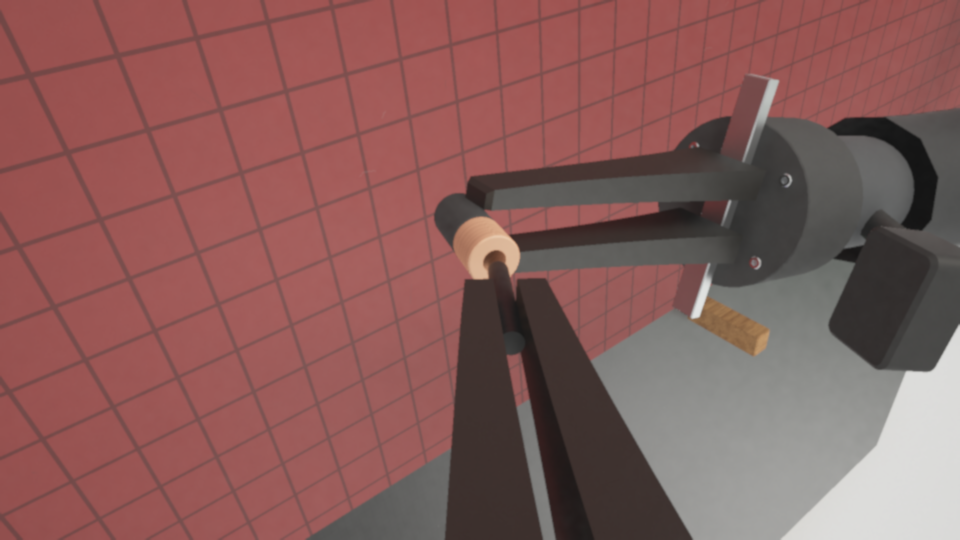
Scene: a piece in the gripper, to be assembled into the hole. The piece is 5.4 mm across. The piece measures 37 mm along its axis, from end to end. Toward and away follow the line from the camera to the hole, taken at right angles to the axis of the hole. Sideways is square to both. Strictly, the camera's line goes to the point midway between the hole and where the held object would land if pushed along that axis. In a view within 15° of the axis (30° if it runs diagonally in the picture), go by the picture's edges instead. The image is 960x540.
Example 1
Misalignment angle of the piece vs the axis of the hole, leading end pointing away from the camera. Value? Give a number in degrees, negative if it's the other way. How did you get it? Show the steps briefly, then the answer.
Leading end at (497, 271)
30 mm back along its center line: (508, 326)
If it were straight, that would be at (547, 332)
The difference has a component of 24.9 px closer to the camera
At about 3.62 px/mm, that's 24.9 / 3.62 = 6.9 mm
Its back end leans asin(6.9 / 30) = 13° that way, so its leading end points farther from the camera
Answer: 13

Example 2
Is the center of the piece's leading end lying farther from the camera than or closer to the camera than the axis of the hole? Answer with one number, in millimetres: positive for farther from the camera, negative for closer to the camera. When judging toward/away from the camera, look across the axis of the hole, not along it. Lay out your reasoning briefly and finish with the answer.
Leading end at (497, 271), hole at (494, 261)
Gap along the axis ≈ 7.8 mm
Pushed straight in, it lands at (487, 258)
Its miss has a component of 7.1 px closer to the camera
Scale that way ≈ 3.15 px/mm
Offset = 7.1 / 3.15 = 2.3 mm
Answer: -2.3

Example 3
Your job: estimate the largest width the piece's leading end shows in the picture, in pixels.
21

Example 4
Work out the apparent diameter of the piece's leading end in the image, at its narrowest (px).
19

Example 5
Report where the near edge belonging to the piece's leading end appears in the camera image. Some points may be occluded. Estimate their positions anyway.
(492, 262)

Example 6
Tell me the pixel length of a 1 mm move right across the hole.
3.8

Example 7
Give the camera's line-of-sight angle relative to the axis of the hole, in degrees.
33

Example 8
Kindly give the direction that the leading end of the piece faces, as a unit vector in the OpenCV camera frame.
[-0.05, -0.39, 0.92]

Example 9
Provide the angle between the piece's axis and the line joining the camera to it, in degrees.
23
